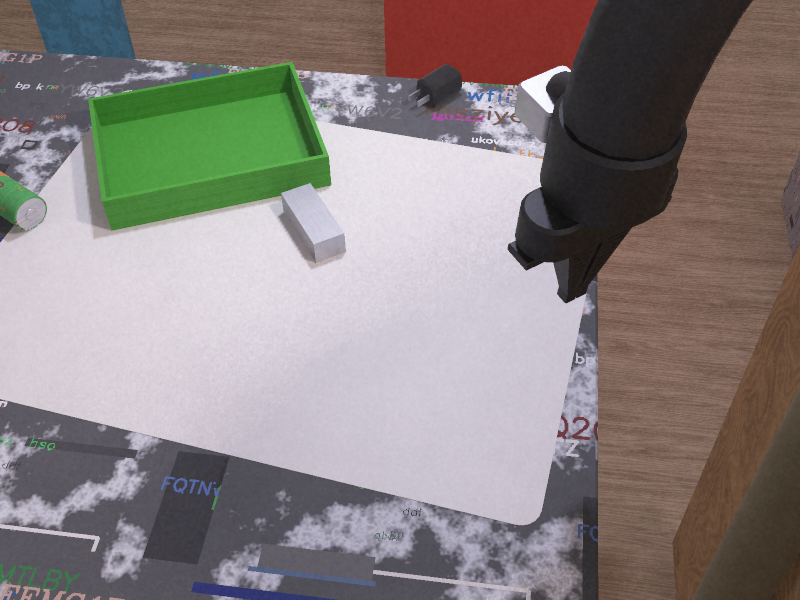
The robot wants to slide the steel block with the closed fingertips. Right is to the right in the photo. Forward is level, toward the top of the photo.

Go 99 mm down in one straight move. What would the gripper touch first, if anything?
Nothing
